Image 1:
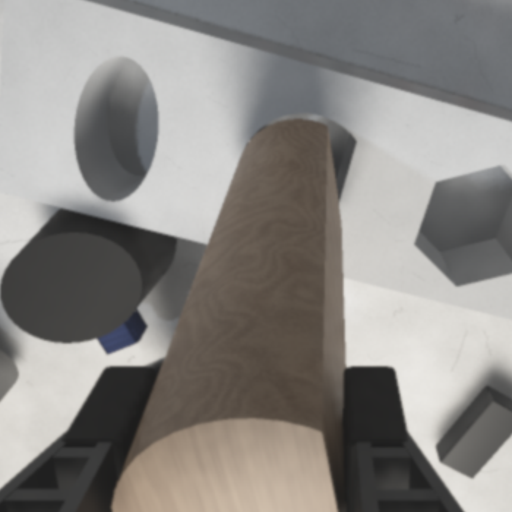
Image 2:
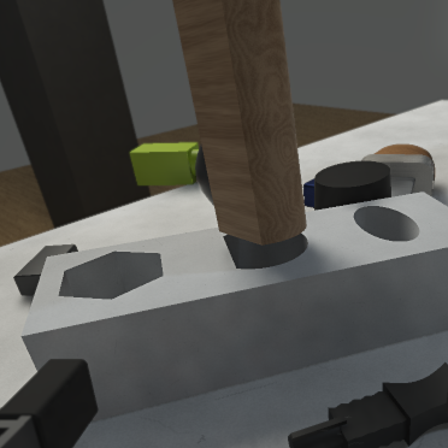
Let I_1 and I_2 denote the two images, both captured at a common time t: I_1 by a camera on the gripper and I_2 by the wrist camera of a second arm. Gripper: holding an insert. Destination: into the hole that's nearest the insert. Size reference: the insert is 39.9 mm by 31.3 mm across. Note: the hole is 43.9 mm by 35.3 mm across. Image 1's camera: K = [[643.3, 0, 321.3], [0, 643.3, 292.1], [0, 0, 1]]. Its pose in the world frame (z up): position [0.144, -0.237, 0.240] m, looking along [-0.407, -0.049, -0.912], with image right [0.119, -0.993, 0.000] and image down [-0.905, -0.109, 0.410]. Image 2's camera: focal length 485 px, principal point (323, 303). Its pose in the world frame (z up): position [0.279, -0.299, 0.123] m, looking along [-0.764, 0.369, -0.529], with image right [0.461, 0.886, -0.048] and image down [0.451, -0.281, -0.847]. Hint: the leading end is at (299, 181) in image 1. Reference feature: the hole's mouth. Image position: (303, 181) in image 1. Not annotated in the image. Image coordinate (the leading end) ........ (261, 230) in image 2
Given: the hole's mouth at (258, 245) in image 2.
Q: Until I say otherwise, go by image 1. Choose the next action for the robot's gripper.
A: Tilt the insert's back end 6 degrees up in the image, pivoting on its leading end. Twist it 23 degrees clockwise, as seen from its back end. Shift the insert 0.21 cm down in the image. Then slide it straight in.
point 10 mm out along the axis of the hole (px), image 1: (302, 189)
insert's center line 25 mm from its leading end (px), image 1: (295, 213)
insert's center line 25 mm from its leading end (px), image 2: (251, 172)
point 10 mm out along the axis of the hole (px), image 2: (256, 224)
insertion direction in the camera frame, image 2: [0.05, 0.85, 0.53]
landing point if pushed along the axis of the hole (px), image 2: (263, 246)
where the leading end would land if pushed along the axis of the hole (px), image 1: (300, 175)
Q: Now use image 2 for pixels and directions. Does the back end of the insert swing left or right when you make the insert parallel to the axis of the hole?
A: right
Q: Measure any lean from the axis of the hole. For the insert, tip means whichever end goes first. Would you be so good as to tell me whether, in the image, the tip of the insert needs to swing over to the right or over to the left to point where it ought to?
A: It needs to swing 2° over to the left.
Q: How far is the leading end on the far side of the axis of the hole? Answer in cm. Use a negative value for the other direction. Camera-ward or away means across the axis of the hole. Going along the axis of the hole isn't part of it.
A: -0.15
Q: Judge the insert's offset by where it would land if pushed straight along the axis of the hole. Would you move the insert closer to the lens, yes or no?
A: No
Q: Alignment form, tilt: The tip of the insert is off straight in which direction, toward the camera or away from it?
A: The tip is off straight by 6° toward the camera.
